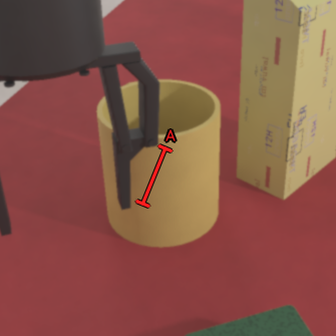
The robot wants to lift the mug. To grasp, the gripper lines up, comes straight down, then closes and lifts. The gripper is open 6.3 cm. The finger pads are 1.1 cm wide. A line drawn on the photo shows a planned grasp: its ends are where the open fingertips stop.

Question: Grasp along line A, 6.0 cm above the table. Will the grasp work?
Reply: Yes
